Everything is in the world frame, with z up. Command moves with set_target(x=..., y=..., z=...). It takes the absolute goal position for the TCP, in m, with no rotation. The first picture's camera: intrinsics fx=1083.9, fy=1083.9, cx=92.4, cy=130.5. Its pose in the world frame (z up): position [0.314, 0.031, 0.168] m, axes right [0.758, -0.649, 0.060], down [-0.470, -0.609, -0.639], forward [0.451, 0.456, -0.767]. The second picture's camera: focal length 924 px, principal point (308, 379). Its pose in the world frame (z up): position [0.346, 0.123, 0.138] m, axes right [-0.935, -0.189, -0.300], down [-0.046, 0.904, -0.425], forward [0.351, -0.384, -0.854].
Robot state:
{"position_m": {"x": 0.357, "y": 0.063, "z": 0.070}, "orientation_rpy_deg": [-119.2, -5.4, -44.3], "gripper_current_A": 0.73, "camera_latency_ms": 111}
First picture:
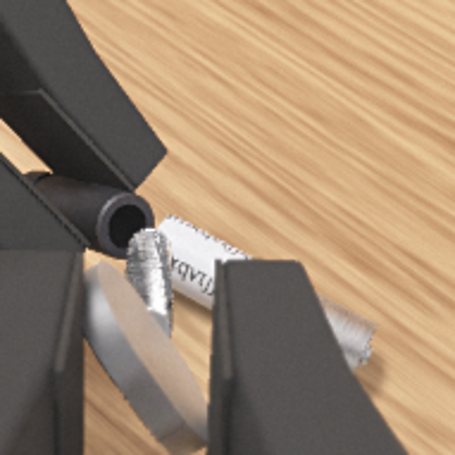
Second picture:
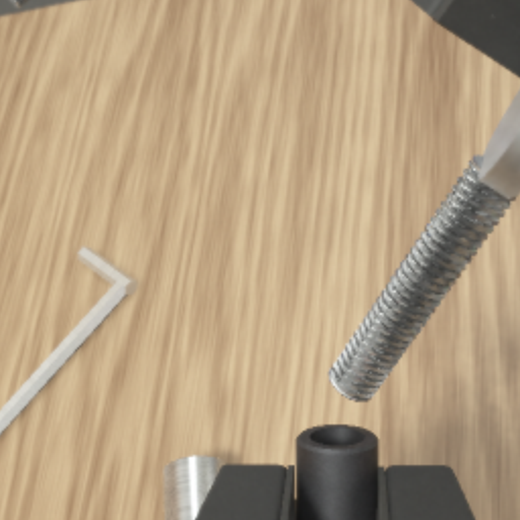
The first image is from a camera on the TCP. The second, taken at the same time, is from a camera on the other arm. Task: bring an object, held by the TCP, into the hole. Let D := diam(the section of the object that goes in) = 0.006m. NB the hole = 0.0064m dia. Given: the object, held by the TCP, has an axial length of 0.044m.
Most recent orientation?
[-119.2, -5.4, -44.3]
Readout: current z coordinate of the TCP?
0.070 m
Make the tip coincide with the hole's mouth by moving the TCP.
set_target(x=0.358, y=0.069, z=0.068)
